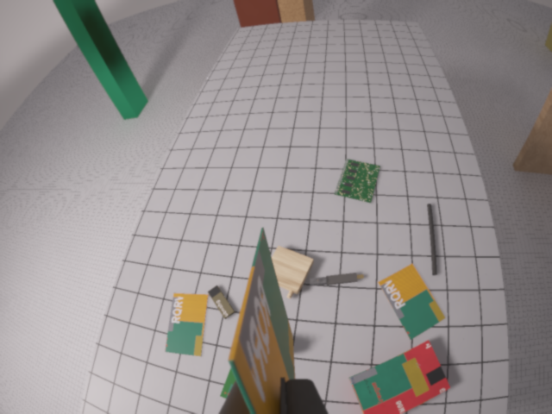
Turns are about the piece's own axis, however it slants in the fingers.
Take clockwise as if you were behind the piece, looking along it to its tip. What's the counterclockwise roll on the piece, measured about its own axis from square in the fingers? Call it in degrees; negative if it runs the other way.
+14

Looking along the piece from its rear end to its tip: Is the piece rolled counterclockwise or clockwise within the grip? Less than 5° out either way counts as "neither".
Counterclockwise
